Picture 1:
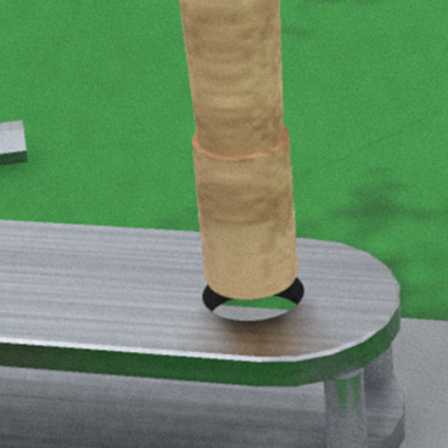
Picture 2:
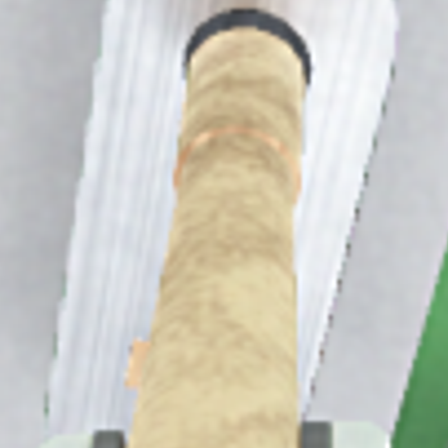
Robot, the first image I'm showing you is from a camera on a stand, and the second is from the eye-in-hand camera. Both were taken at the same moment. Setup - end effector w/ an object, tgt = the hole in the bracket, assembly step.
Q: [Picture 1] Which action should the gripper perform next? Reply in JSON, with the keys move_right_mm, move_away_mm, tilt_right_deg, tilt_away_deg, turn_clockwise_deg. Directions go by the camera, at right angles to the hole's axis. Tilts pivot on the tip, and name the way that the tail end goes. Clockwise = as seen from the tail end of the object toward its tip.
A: {"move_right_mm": 0.0, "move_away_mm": 0.0, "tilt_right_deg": 0, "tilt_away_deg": 0, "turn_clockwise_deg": 0}
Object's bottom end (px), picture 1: (251, 275)
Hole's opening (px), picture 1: (253, 293)
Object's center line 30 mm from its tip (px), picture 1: (234, 62)
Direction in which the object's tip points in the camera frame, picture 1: [0.06, 0.90, 0.42]
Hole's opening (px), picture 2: (247, 67)
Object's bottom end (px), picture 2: (246, 80)
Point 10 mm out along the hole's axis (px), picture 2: (243, 116)
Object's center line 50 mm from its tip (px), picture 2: (220, 375)
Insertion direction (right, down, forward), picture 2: [-0.01, -0.64, 0.77]
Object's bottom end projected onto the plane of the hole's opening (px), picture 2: (247, 68)
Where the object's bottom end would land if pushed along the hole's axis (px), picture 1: (252, 293)
